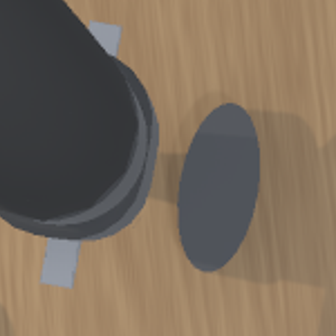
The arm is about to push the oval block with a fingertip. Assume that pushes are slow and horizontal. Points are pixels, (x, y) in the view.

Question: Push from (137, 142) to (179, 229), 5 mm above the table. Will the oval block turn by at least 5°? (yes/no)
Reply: yes
